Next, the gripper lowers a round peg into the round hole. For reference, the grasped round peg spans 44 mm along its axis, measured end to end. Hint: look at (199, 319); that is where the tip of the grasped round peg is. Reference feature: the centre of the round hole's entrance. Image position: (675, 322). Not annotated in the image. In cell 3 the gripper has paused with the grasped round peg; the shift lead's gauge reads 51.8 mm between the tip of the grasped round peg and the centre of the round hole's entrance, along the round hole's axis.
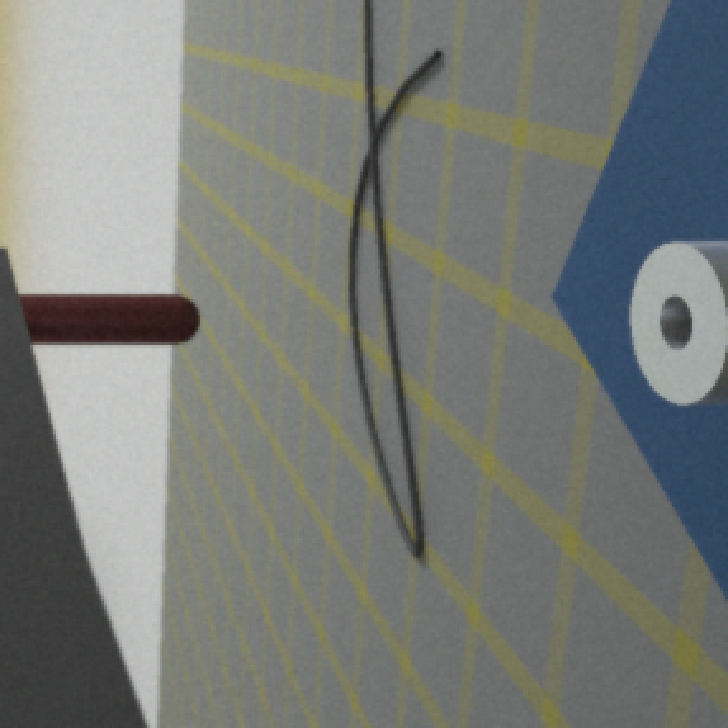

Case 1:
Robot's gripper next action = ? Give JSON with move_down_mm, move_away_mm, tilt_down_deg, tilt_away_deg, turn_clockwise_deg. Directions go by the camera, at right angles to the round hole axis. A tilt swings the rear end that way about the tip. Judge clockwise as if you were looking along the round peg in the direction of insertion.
{"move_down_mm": -0.1, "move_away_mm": 0.1, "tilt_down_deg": 0, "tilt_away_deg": 1, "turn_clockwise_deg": 0}

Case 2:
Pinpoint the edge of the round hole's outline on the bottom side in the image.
(677, 350)

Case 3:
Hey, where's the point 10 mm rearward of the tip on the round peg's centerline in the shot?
(109, 319)

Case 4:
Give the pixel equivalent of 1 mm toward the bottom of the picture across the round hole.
9.2

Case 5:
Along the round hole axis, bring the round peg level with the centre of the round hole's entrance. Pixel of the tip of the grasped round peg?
(676, 324)

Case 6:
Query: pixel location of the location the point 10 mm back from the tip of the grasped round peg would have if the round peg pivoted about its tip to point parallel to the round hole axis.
(108, 318)
